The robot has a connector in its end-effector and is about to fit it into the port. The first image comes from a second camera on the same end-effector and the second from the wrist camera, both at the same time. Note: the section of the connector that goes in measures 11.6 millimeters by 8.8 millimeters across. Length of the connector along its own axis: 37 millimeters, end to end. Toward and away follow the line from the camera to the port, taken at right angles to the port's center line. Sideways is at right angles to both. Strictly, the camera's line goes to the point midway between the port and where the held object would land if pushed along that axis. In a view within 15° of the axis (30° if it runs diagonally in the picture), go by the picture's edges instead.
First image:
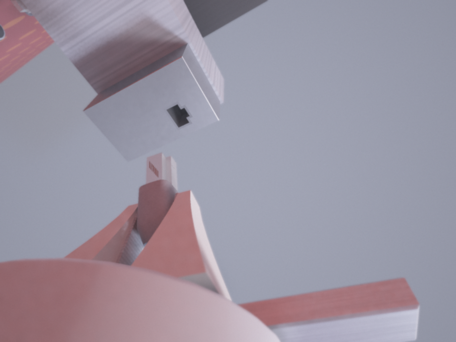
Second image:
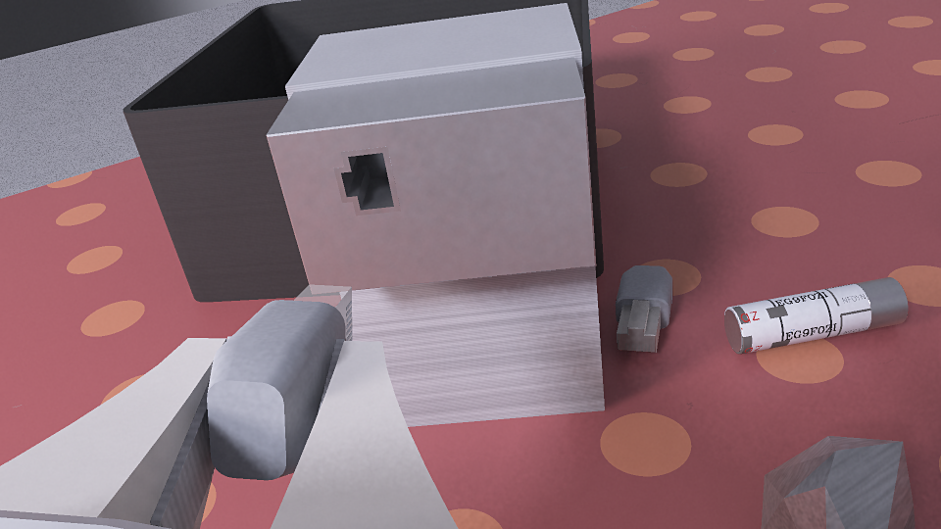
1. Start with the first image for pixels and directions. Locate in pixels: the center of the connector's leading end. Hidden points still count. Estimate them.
[161, 162]

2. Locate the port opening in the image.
[178, 116]

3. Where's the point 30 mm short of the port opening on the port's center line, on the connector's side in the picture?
[169, 145]

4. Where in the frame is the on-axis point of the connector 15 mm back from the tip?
[161, 193]

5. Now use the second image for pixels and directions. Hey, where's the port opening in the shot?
[371, 182]

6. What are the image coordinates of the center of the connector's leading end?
[331, 320]

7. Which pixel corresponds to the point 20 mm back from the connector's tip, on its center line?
[292, 371]

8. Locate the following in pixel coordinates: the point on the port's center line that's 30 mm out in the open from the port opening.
[348, 257]

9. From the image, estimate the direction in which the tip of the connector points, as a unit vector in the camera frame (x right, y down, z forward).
[0.09, -0.27, 0.96]

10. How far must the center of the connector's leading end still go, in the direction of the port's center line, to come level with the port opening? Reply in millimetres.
45.9 mm

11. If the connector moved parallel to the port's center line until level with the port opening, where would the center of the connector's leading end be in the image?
[371, 190]

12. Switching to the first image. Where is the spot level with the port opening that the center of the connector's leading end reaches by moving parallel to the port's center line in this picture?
[176, 113]

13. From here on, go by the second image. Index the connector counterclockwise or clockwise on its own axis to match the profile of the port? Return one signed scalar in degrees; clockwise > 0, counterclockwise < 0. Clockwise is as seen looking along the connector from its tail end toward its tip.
-8

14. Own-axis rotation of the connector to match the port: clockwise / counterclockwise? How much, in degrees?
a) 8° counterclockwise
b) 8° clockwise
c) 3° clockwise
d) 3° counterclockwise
a

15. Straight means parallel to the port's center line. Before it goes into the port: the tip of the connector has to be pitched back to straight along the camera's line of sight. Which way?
Toward the lens

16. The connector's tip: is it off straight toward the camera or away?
Away, by 14°.

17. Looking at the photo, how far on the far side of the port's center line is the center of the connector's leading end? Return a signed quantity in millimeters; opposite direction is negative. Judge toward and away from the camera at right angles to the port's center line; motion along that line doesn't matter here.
+1.8

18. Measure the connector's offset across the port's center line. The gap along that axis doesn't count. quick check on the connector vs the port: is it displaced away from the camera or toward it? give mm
away from the camera, 1.8 mm

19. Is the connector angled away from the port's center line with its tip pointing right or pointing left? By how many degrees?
Right, 8°
